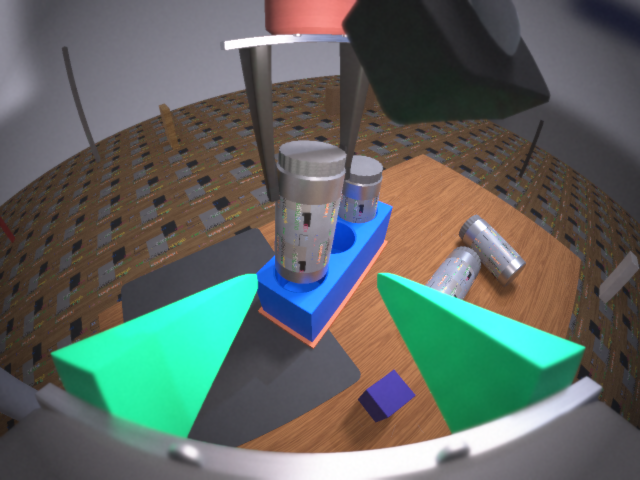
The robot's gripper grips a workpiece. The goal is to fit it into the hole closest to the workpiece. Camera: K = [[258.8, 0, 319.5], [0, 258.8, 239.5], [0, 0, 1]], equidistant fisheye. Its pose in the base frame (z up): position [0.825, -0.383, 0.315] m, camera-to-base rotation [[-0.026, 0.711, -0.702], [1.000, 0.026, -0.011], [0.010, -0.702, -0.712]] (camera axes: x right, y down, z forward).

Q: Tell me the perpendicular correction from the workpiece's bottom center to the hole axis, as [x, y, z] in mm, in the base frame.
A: [-2.6, -1.6, 0.0]

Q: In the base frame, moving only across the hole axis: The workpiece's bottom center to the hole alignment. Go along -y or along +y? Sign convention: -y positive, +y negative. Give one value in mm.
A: 1.6

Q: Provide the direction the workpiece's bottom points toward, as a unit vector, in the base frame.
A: [0.12, -0.10, -0.99]

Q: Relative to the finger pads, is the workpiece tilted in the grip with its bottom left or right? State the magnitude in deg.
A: left, 8°

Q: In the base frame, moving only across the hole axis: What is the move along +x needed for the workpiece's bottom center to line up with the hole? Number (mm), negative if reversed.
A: -2.6

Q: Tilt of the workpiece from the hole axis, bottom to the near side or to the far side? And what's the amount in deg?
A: near side, 6°

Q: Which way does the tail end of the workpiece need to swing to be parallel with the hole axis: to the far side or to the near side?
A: near side

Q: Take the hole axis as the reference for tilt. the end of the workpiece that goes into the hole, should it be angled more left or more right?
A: right

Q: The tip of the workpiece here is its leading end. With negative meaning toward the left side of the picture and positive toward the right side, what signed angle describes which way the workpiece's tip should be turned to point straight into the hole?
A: +7°
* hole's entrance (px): (300, 269)
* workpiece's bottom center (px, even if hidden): (301, 265)
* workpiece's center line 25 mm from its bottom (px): (303, 247)
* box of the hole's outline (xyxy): [274, 250, 326, 291]
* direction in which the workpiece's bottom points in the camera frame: [-0.11, 0.78, 0.62]
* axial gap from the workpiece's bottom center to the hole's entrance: 11.4 mm
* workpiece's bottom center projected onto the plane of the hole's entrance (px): (301, 271)
